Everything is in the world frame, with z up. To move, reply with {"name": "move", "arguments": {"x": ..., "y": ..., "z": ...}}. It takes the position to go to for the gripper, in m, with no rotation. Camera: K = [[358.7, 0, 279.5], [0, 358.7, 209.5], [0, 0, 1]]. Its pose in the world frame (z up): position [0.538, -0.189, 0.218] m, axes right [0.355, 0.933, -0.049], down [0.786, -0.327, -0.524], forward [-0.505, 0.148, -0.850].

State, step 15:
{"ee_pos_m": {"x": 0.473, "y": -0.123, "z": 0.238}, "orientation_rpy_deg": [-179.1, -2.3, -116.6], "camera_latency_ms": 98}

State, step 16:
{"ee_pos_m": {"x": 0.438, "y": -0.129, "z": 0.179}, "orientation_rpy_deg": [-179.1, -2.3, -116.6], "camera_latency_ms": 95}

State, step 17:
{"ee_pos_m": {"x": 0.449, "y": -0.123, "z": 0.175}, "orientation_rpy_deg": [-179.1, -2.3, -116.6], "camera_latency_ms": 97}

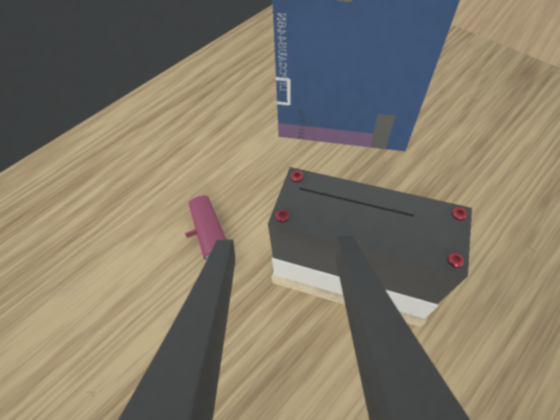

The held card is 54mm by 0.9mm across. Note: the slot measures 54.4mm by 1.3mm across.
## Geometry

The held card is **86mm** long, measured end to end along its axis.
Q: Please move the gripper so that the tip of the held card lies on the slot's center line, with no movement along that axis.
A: {"name": "move", "arguments": {"x": 0.463, "y": -0.120, "z": 0.175}}

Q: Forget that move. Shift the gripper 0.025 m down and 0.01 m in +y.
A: {"name": "move", "arguments": {"x": 0.449, "y": -0.113, "z": 0.150}}
